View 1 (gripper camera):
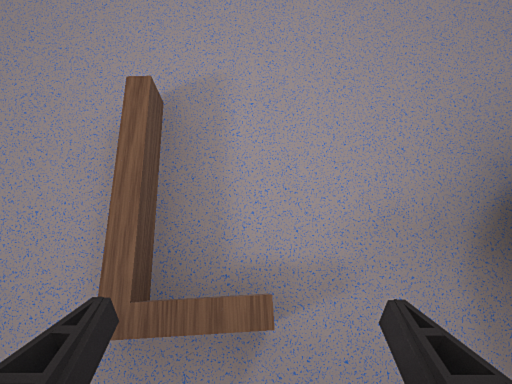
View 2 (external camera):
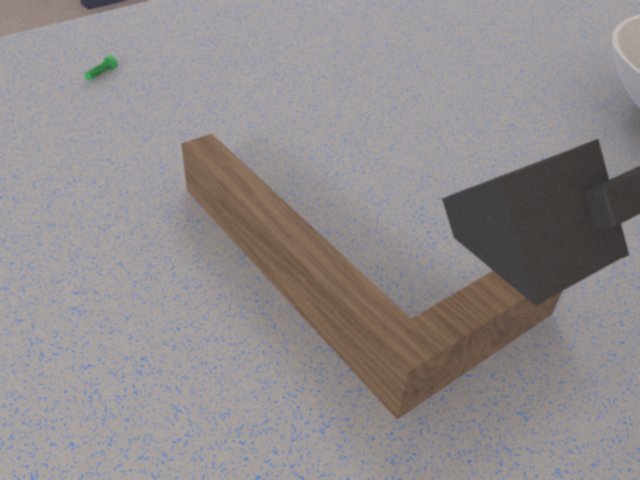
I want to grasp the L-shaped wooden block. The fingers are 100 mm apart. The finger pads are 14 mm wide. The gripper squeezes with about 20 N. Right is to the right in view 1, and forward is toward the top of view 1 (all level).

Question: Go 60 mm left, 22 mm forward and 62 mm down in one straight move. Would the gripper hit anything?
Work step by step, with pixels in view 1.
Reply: Path of the gripper's tip: [250, 310] to [153, 263]
Height above the table: 75 mm to 13 mm
After 64 mm, a finger hits the L-shaped wooden block at [272, 294].
Answer: Yes.
